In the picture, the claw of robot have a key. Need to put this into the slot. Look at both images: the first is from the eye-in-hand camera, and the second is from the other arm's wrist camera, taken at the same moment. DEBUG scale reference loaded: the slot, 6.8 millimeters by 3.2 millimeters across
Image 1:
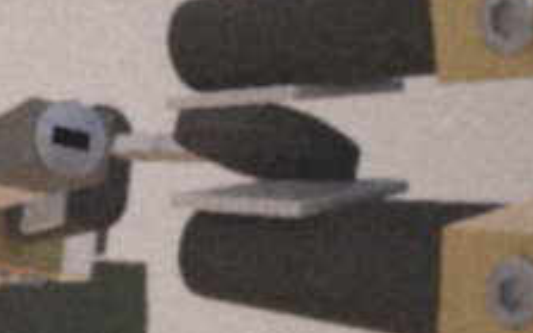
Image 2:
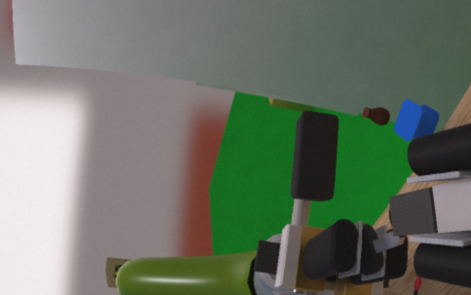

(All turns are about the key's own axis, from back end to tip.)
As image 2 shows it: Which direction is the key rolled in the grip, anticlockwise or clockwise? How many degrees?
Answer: Anticlockwise, 23.8°
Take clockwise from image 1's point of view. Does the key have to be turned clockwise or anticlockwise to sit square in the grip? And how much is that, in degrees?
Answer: Anticlockwise, 23.8°
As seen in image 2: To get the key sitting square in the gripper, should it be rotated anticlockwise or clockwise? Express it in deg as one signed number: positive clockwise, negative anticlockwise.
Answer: 23.8
